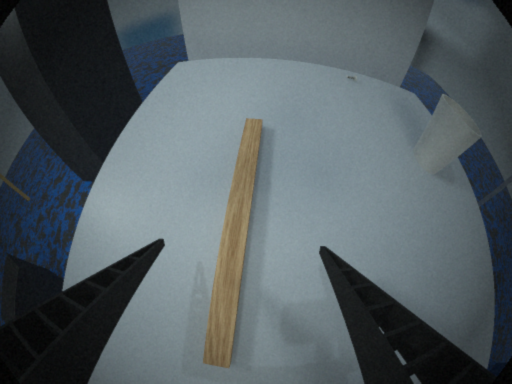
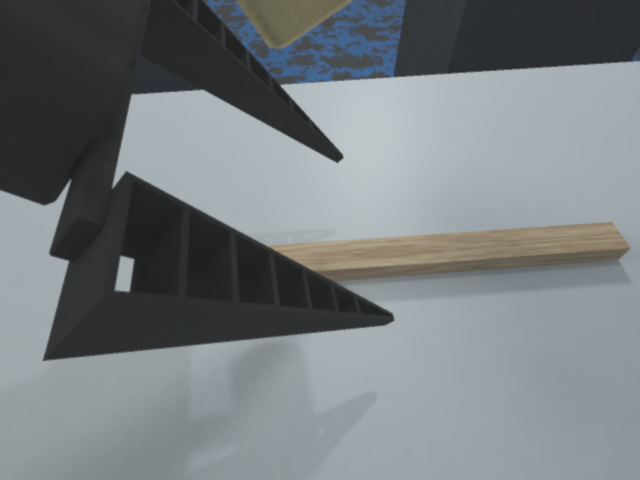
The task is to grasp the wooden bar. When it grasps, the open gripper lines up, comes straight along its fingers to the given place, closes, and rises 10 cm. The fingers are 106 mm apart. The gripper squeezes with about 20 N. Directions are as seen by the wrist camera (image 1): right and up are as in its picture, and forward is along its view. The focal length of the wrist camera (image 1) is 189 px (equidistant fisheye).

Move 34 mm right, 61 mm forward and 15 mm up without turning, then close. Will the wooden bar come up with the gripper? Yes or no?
Yes

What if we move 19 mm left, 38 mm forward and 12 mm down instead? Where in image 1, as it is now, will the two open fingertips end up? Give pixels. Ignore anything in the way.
(166, 242) and (283, 250)
